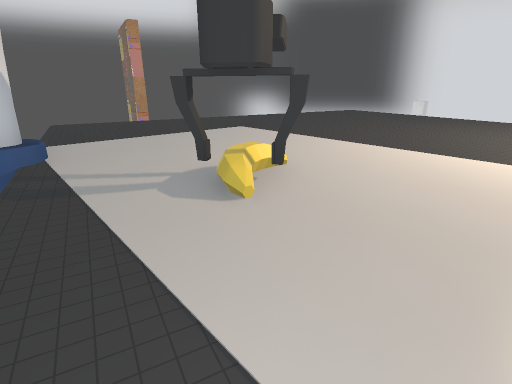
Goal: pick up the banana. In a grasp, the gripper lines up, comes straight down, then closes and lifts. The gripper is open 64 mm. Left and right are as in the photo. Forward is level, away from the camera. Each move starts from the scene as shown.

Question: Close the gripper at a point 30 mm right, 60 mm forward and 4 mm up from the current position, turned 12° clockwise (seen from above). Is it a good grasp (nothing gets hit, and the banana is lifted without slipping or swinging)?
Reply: No

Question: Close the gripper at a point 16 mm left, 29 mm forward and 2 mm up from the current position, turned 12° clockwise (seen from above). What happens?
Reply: A finger hits the banana on the way in.

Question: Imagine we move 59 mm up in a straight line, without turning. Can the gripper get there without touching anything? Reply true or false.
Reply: true

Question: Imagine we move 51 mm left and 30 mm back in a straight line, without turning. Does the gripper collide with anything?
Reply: Yes

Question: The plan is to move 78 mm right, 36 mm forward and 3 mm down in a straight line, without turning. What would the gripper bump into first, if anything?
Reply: The banana
